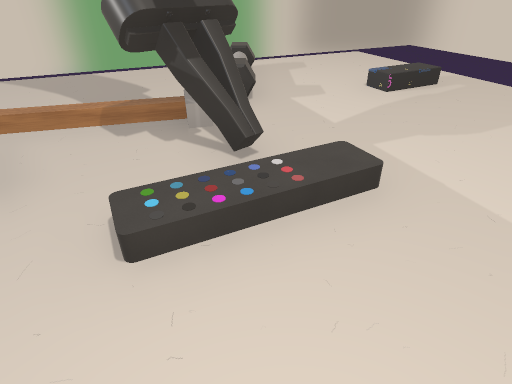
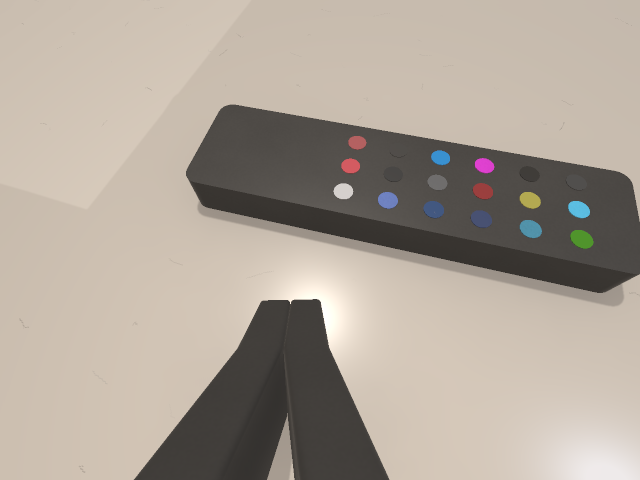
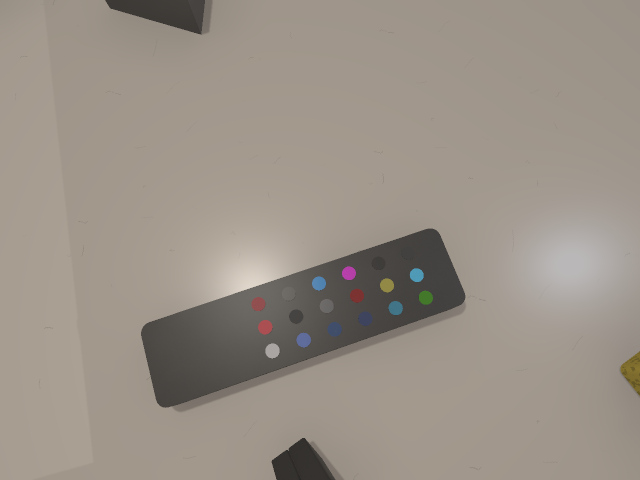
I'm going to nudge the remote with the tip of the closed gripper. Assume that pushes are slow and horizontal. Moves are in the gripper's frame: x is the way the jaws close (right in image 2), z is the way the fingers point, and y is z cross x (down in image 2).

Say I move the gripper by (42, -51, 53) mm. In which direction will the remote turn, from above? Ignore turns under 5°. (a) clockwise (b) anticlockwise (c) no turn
a

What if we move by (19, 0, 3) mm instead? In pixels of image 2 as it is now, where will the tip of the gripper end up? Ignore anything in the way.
(352, 326)
